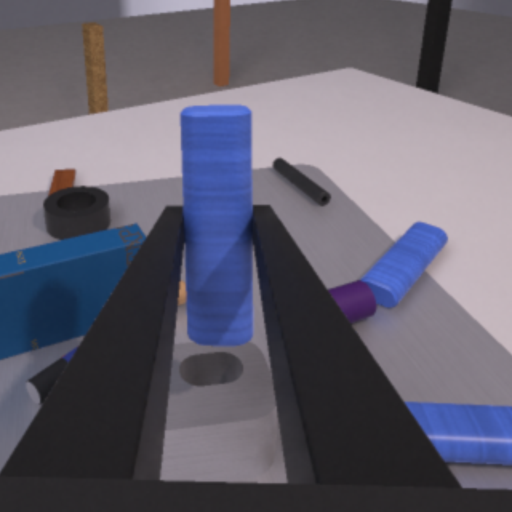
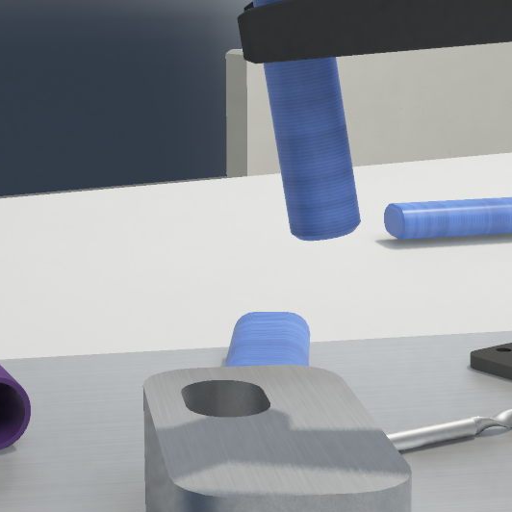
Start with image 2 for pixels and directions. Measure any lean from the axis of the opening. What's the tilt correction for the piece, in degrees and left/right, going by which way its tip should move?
9° left
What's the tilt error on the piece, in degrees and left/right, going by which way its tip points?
9° right
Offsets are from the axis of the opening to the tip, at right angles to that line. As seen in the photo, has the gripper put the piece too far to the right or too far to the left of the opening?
It has put it too far to the right.
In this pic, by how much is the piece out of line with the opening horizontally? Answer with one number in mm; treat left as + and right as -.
-18.1 mm
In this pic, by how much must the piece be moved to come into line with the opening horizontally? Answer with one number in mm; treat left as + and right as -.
+18.1 mm
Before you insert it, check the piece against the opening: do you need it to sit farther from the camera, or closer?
Closer
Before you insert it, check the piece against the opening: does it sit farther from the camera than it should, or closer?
Farther
